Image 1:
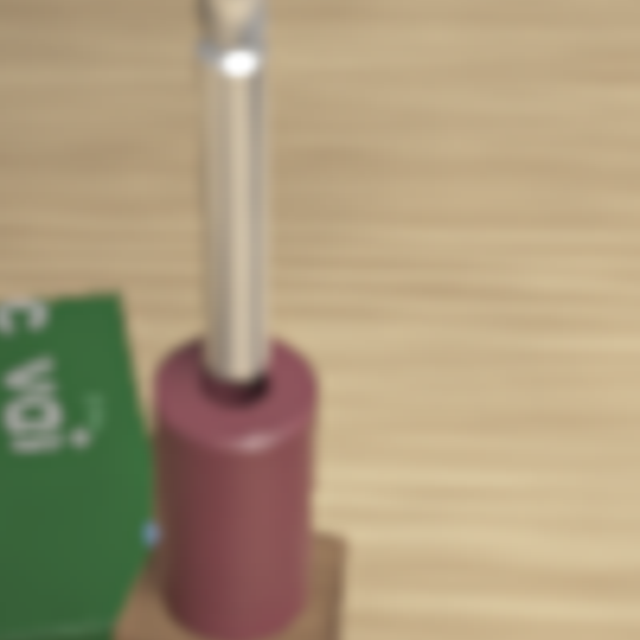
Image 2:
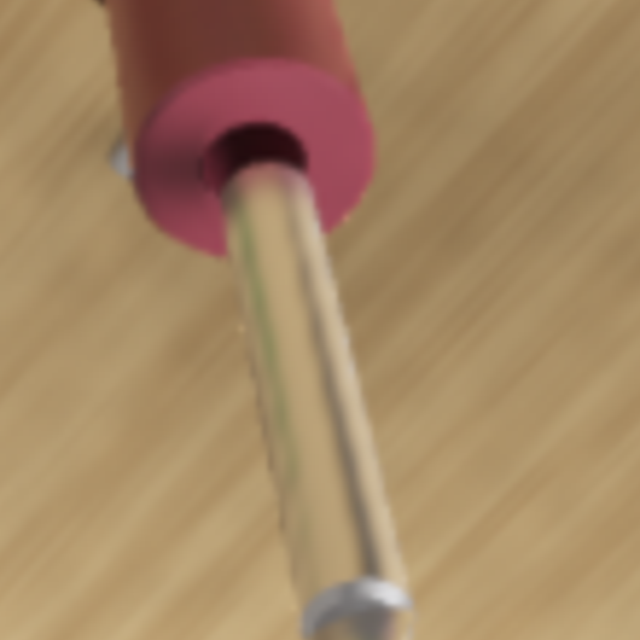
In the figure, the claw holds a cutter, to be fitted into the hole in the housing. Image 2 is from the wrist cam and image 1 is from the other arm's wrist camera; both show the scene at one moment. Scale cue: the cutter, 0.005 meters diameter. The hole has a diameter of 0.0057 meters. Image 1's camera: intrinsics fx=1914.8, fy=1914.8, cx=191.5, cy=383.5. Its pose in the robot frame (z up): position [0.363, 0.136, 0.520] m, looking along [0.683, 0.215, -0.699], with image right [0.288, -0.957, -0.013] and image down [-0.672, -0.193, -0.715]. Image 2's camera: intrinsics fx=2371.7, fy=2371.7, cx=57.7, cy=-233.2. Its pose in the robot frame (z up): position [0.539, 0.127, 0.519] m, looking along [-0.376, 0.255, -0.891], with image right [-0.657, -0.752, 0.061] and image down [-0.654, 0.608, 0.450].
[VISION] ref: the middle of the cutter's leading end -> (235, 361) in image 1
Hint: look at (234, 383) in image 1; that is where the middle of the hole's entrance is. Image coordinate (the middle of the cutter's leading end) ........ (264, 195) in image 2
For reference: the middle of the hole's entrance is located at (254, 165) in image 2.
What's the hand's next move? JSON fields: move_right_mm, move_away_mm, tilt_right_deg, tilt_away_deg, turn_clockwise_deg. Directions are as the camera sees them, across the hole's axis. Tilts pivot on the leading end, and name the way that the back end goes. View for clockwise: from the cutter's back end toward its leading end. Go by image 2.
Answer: {"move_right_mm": -0.2, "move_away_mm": -0.1, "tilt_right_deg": 0, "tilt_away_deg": -1, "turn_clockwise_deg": 0}
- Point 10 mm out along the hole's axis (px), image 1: (235, 289)
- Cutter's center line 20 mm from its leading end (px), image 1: (233, 159)
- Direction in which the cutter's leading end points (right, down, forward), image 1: [0.02, 0.71, 0.70]
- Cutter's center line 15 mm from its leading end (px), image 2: (306, 388)
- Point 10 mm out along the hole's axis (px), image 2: (280, 282)
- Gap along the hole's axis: 2.6 mm
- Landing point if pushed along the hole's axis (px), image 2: (258, 166)
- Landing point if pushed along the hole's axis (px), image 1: (235, 385)
